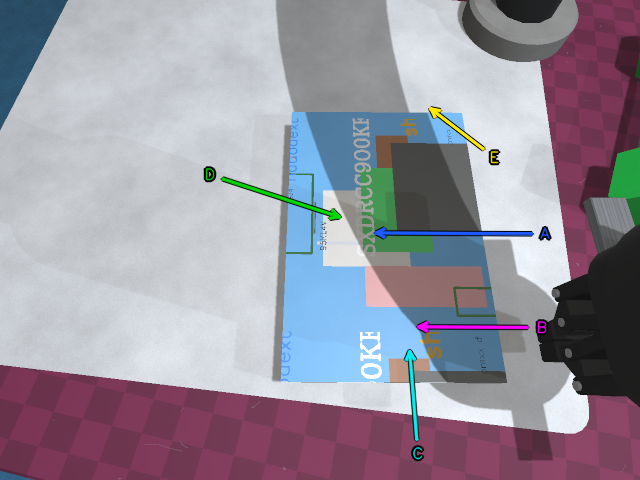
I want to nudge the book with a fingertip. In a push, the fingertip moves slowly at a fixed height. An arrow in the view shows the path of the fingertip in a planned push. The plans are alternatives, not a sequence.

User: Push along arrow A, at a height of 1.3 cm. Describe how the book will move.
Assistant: It slides along with almost no turn.

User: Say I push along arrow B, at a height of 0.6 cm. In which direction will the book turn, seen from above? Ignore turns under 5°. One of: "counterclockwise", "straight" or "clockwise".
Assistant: clockwise
